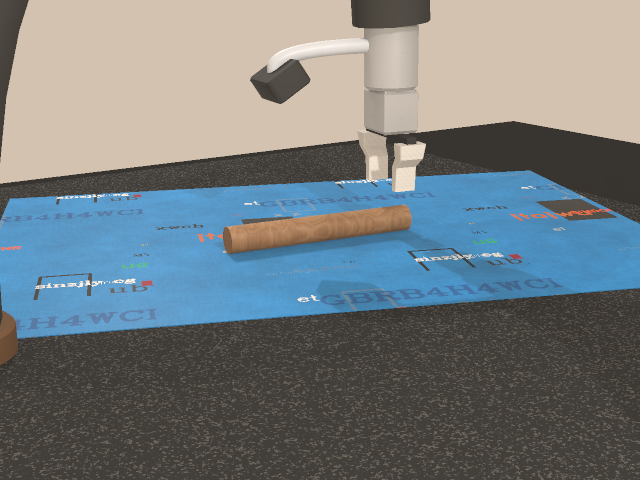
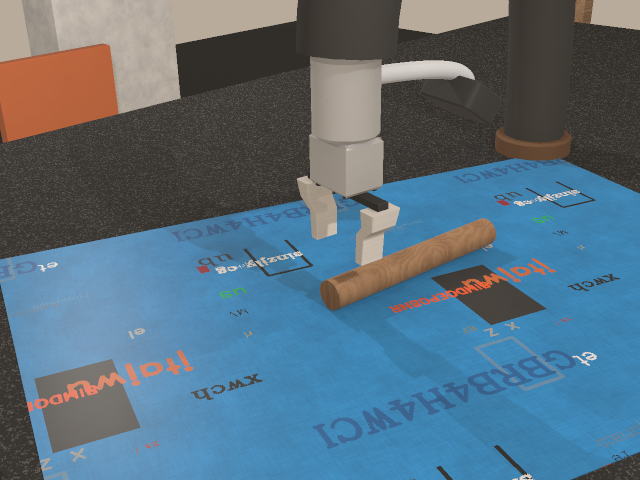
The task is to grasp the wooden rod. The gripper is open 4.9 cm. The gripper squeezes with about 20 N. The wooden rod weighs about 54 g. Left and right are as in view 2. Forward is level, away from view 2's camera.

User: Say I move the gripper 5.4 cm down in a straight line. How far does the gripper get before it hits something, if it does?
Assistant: About 4.8 cm
